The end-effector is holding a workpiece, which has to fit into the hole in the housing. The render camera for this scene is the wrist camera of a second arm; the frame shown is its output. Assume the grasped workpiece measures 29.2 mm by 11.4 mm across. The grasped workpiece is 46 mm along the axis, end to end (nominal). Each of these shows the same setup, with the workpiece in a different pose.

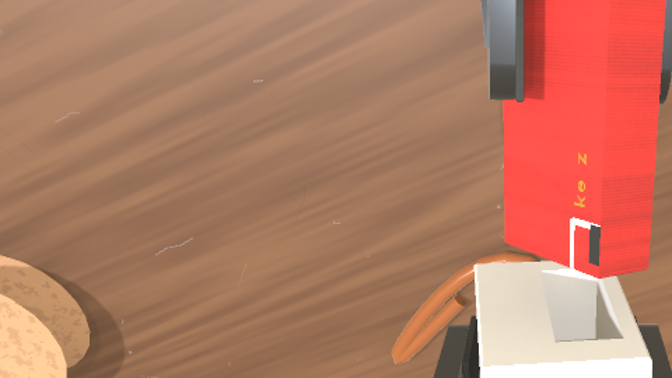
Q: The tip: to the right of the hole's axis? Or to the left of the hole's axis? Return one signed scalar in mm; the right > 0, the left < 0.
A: -1.2
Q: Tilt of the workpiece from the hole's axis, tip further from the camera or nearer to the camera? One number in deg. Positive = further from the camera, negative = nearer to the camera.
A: -9
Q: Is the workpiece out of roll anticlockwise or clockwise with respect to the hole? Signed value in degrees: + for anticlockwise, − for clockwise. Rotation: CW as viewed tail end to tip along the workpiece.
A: +30
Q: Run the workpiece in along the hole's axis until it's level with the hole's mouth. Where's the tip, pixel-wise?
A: (572, 305)
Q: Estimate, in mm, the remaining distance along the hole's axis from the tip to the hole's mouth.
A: 10.4 mm

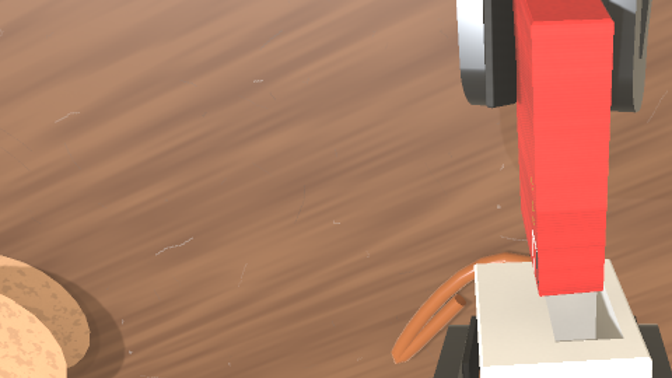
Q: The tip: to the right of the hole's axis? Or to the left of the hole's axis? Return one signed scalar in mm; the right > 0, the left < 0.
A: -3.7
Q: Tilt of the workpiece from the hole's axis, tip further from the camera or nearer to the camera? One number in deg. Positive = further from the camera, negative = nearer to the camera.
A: +10
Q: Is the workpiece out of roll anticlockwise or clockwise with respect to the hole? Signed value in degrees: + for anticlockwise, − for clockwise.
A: +2
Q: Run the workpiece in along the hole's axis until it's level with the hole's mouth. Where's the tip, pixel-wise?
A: (559, 300)
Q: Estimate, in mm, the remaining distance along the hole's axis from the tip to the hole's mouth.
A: 10.8 mm

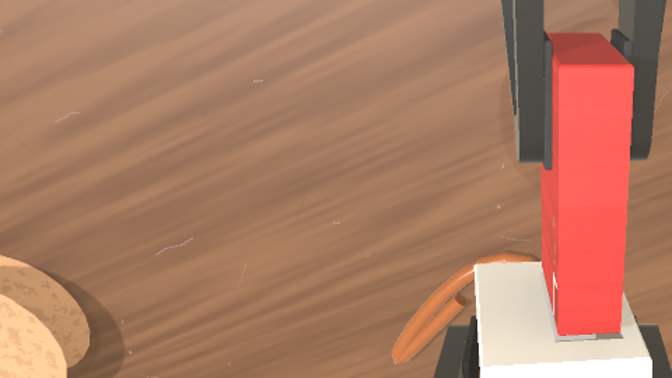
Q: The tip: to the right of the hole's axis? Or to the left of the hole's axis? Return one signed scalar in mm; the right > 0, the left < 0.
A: 0.0
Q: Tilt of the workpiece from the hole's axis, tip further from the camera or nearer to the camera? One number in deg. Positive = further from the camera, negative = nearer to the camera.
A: 0
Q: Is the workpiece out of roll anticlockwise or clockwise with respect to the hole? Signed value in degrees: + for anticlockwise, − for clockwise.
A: 0
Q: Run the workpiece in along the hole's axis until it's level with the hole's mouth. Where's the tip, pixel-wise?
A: (578, 301)
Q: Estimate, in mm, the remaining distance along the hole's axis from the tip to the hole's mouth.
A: 0.7 mm

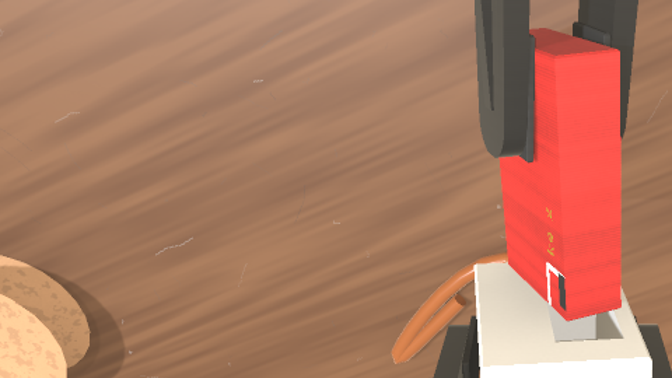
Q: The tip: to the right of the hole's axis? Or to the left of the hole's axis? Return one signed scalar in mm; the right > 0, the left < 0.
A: -3.3
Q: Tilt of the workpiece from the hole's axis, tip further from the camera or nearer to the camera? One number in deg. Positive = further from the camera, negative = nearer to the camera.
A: -1
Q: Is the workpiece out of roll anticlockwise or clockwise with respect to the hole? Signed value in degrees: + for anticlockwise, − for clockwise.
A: +18
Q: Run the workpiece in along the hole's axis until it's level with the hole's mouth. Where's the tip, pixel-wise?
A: (561, 290)
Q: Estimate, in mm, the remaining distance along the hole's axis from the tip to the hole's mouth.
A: 0.8 mm
